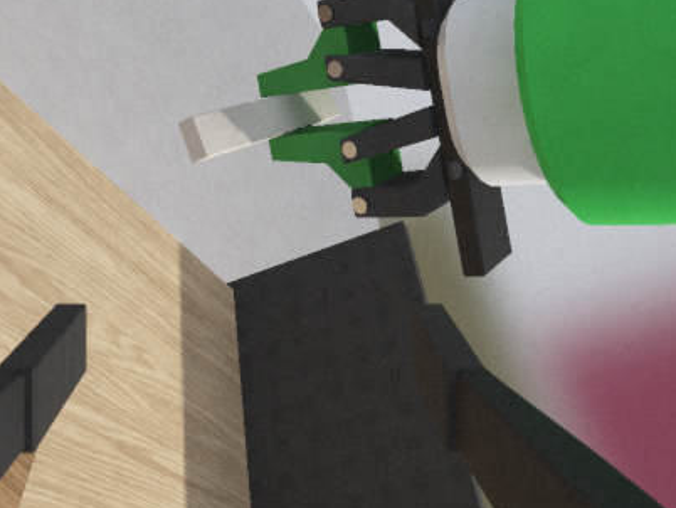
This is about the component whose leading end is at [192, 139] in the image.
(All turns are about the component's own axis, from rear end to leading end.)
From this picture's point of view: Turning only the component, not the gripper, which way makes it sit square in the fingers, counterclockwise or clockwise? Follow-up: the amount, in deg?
14° clockwise
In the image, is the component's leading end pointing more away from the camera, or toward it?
toward
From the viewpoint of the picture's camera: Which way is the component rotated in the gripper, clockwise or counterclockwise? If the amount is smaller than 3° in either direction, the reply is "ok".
counterclockwise
